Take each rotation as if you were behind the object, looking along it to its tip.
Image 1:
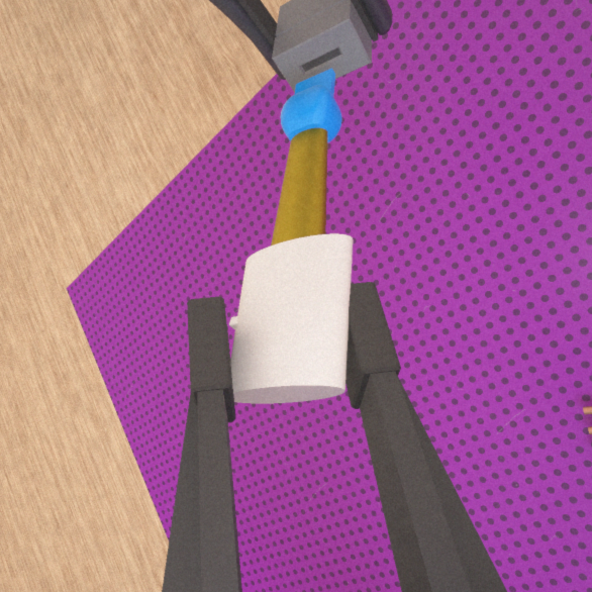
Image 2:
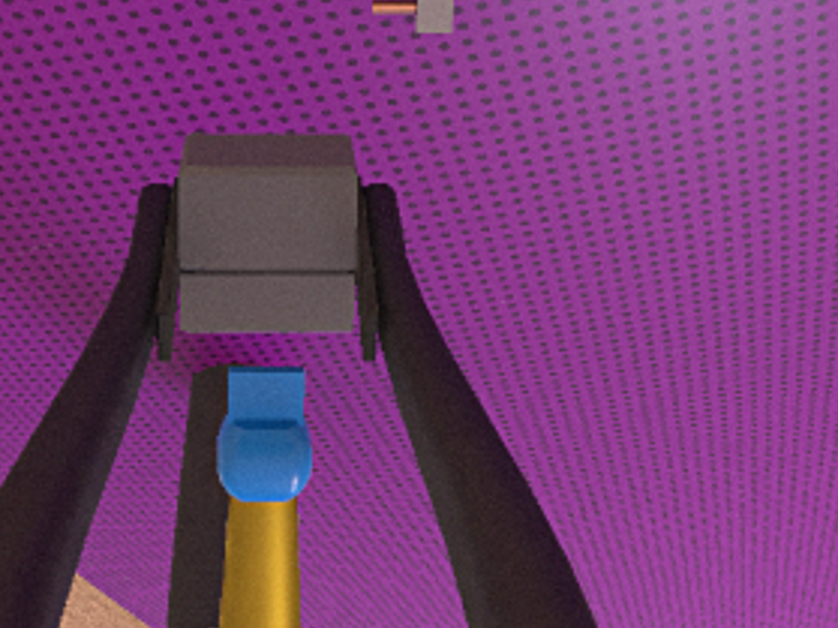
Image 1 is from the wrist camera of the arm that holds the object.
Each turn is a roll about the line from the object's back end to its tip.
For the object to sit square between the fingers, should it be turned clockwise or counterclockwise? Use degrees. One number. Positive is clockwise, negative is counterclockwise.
32
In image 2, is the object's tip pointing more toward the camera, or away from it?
Toward
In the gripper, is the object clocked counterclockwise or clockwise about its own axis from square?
Counterclockwise
